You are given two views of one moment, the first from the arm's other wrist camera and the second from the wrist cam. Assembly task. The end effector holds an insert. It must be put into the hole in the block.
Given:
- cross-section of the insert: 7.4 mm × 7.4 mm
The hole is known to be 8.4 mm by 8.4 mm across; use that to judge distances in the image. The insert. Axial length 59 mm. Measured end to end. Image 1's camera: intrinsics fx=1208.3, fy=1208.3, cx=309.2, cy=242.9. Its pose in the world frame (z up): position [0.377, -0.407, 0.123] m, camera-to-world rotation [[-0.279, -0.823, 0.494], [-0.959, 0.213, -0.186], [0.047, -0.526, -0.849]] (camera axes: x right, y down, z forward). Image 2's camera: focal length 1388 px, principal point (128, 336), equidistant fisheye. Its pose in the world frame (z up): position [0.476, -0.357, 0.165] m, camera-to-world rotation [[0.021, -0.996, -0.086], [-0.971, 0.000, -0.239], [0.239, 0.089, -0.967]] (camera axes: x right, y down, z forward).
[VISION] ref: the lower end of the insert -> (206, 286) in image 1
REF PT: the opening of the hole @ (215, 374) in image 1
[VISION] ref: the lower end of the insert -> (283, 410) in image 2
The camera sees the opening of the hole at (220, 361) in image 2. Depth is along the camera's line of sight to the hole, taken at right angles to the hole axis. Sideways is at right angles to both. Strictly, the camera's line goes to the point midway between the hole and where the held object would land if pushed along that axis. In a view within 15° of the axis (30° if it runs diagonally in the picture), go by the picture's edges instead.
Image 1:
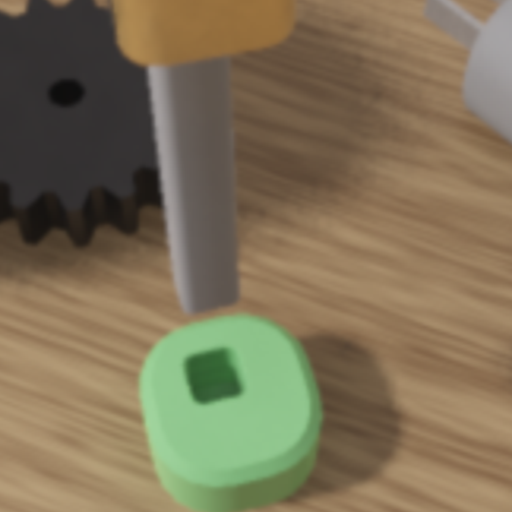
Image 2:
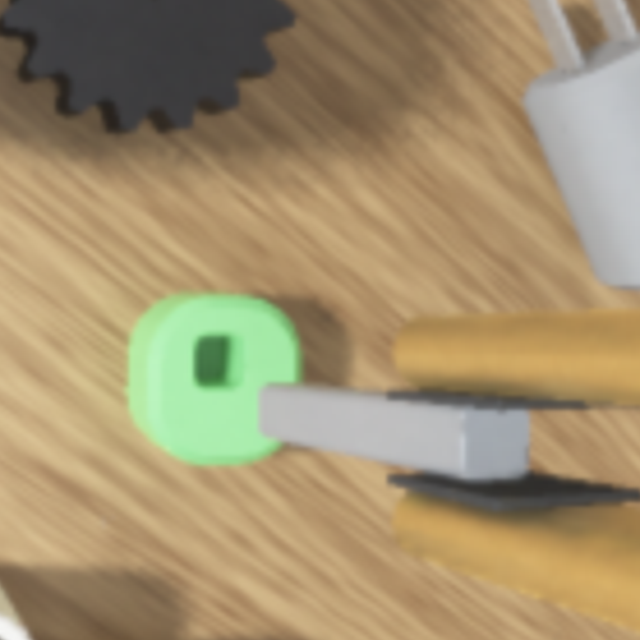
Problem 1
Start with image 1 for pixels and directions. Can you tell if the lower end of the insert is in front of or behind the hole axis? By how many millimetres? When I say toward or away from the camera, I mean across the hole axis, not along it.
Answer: 3.3 mm in front

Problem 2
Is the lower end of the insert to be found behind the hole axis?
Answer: No

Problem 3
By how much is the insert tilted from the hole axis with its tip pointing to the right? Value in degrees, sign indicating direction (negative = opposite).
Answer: +1

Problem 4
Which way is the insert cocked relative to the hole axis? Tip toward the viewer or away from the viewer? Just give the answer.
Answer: Toward

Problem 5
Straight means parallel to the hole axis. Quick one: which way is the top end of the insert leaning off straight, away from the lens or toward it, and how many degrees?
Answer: Away from the lens, 5°

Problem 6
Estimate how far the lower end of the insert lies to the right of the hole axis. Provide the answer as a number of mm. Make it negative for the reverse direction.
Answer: -0.6
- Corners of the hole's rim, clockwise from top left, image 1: (181, 356), (235, 343), (250, 392), (194, 406)
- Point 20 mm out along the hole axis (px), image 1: (212, 310)
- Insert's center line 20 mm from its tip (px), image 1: (198, 184)
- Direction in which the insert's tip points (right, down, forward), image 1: [-0.02, 0.60, 0.80]
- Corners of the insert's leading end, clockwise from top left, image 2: (257, 383), (308, 382), (308, 437), (257, 438)
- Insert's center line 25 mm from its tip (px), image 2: (356, 421)
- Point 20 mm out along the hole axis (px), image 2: (262, 376)
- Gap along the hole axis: 32.2 mm
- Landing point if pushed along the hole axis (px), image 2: (212, 381)
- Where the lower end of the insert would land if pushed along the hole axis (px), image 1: (212, 395)

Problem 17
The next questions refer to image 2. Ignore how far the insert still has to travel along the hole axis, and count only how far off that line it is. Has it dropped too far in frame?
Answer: Yes
